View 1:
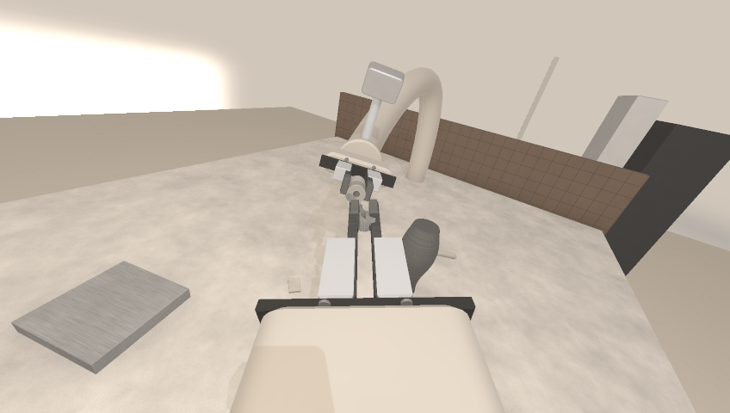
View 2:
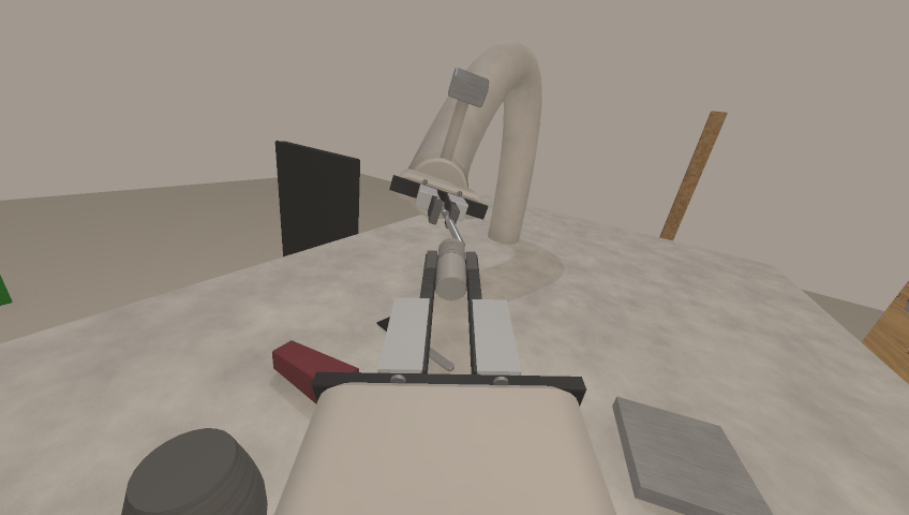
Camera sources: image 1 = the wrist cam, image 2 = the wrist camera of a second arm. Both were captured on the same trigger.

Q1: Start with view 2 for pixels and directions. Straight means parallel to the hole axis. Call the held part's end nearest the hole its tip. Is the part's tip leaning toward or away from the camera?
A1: It's leaning away from the camera.
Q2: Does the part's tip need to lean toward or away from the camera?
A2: It needs to lean toward the camera.
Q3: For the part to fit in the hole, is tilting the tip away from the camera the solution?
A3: No
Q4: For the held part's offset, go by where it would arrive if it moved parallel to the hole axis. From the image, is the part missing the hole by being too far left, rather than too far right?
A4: No
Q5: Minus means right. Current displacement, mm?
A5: -6.0 mm
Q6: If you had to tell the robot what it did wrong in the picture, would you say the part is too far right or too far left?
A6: I'd say it's too far right.
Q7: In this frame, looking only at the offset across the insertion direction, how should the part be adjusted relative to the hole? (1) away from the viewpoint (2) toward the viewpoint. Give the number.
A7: 2
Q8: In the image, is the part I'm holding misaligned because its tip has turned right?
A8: Yes
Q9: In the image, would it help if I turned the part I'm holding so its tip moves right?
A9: No
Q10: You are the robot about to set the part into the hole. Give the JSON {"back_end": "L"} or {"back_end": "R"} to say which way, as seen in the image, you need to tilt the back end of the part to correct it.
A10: {"back_end": "R"}
